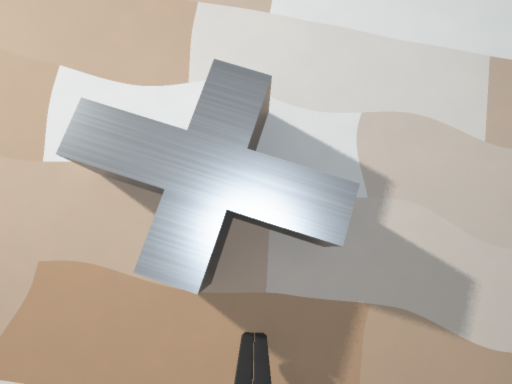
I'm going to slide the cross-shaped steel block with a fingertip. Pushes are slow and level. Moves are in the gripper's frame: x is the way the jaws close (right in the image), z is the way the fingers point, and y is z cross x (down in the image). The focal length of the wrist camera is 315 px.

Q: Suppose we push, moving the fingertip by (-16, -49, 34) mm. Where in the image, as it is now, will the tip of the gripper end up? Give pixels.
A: (221, 193)

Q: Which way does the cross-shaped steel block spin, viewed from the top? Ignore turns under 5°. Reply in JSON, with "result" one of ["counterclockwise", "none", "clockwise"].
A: {"result": "none"}
